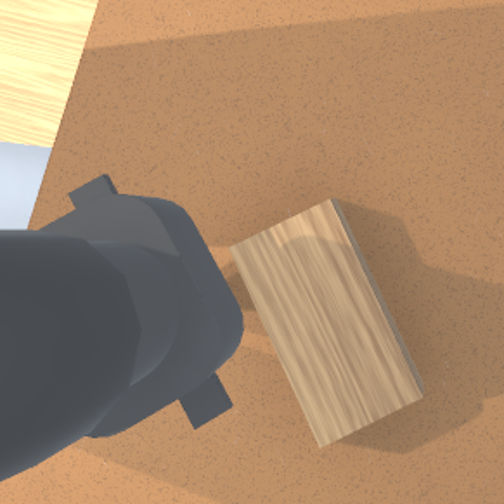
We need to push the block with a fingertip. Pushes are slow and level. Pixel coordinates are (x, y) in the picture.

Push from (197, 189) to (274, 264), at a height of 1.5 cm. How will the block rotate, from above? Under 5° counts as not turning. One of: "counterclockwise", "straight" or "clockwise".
straight
